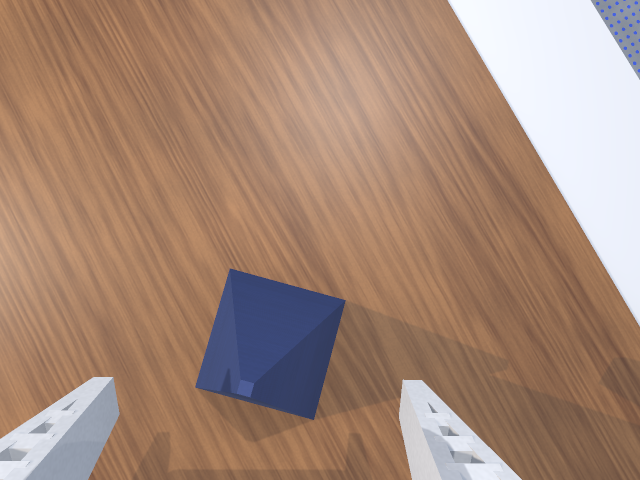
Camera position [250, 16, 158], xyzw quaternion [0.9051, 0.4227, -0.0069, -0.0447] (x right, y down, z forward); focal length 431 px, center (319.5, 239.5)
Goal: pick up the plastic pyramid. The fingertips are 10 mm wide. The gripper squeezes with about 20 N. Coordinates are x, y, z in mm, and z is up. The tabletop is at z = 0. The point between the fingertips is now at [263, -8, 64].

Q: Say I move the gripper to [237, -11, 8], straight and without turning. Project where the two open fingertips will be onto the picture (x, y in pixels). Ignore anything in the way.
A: [135, 299] and [310, 301]

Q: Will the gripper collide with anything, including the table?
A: Yes

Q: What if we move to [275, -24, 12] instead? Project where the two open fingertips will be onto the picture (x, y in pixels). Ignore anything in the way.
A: [170, 414] and [353, 416]

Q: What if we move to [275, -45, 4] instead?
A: [131, 447] and [307, 448]
